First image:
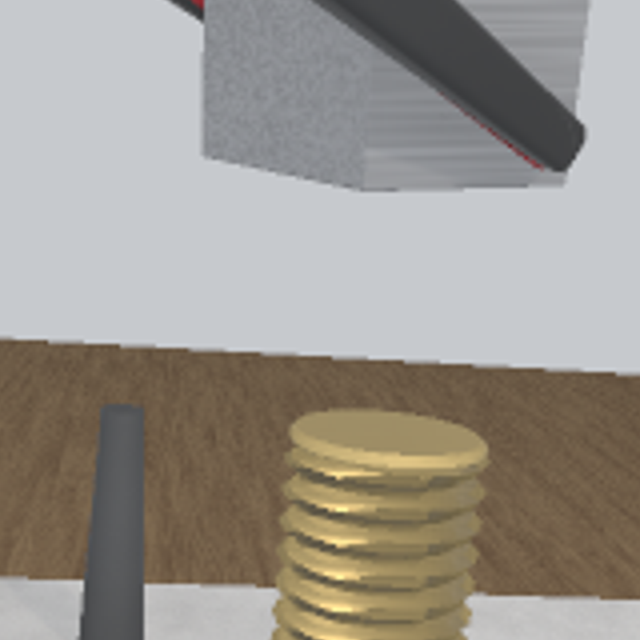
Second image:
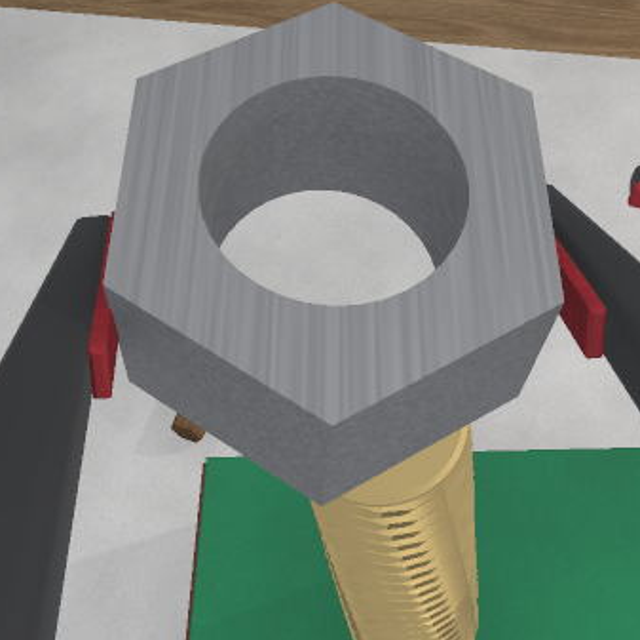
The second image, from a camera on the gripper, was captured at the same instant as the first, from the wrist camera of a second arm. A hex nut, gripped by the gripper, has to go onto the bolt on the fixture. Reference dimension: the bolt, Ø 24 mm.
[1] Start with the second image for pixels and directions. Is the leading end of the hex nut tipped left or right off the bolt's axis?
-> left
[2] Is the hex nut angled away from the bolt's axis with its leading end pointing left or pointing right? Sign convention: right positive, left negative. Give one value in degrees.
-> -8
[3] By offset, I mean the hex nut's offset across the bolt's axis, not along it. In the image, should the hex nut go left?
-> No
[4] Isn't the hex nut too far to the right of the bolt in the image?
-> No
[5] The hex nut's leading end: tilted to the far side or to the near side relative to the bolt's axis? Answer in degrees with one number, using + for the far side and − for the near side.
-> 7
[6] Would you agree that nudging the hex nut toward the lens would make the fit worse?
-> Yes
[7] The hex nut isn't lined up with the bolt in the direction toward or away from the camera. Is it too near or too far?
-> Too near
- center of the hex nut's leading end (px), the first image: (390, 153)
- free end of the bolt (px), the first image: (388, 431)
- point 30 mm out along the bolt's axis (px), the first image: (413, 170)
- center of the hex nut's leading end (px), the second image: (324, 287)
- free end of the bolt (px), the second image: (377, 412)
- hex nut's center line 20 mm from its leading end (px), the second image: (333, 183)
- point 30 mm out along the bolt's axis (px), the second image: (355, 283)
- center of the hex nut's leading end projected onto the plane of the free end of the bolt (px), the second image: (353, 424)
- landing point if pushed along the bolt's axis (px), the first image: (365, 424)
